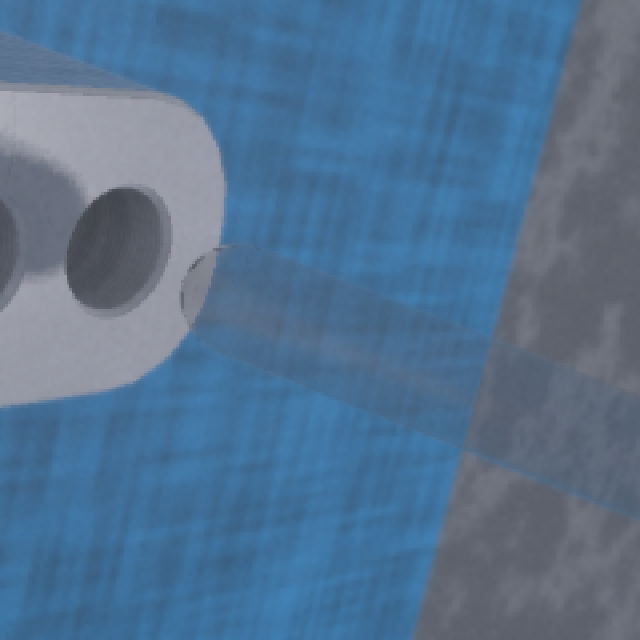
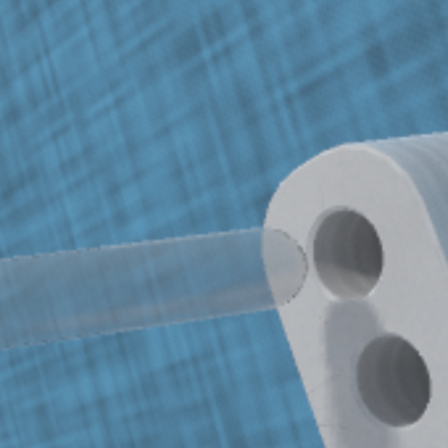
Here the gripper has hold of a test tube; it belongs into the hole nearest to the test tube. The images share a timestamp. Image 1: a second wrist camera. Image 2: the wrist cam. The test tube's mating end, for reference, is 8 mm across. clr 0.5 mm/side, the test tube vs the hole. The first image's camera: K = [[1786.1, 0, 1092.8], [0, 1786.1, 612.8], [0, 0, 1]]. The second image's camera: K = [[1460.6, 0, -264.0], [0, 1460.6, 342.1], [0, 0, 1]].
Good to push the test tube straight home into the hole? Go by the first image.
Yes. It's lined up and straight, so slide it straight in.
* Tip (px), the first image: (195, 282)
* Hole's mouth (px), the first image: (120, 251)
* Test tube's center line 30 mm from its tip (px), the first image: (575, 432)
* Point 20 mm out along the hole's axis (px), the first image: (365, 348)
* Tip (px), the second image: (295, 264)
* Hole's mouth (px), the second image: (343, 255)
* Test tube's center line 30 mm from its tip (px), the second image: (35, 299)
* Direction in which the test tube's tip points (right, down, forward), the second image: [0.92, -0.13, 0.37]
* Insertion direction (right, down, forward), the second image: [0.92, -0.14, 0.37]
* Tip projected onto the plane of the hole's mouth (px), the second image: (344, 256)
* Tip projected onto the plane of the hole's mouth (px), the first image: (119, 252)
